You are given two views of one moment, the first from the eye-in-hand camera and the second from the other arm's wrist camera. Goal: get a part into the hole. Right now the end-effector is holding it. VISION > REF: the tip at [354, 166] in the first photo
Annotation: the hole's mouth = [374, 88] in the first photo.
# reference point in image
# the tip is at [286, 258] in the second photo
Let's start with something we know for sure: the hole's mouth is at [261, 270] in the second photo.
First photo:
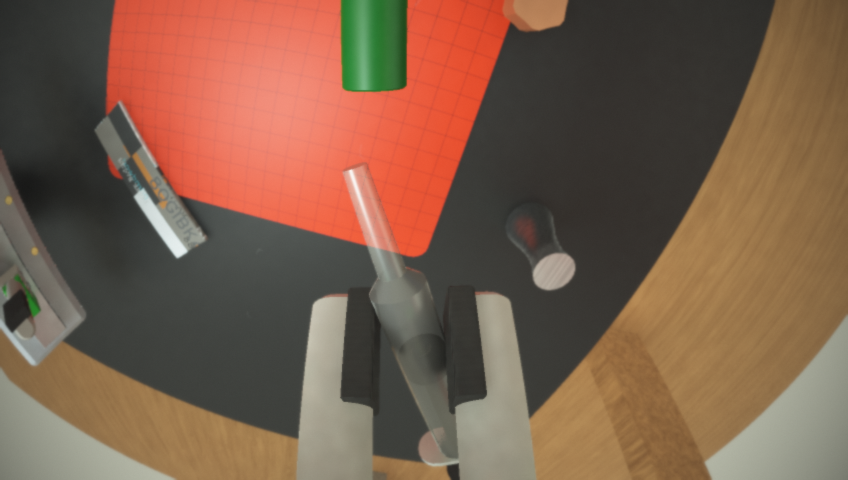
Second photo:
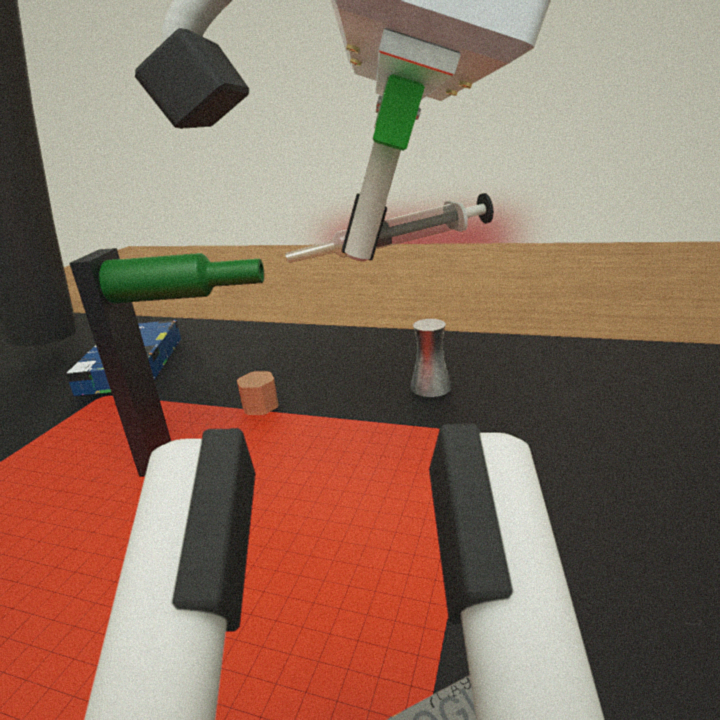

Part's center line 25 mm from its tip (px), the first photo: [398, 290]
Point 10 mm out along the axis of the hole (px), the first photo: [375, 144]
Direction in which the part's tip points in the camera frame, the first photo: [-0.27, -0.88, -0.40]
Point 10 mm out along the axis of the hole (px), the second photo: [284, 269]
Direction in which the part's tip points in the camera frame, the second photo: [-0.95, 0.27, -0.16]
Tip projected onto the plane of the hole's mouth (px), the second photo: [258, 260]
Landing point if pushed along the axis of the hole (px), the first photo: [351, 92]
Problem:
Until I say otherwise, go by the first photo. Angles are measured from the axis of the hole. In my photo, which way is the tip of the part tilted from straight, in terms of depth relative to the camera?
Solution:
Away from the camera
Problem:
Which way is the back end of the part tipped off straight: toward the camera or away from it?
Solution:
The back end is tipped toward the camera.
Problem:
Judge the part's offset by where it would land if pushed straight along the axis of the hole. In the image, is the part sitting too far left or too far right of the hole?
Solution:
Left
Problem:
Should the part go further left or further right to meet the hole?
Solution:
right
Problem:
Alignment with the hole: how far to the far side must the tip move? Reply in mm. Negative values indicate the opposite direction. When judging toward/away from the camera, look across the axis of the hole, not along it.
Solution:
4.9
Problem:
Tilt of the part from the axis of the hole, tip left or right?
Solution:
Left
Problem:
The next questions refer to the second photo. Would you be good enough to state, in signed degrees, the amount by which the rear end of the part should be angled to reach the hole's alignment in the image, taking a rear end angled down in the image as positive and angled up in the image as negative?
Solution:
+10°
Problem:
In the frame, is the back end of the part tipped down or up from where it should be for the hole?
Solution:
up
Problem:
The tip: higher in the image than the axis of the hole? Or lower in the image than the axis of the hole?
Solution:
Higher
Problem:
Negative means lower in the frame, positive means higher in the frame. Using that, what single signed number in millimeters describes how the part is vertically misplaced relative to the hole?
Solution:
+4.5 mm
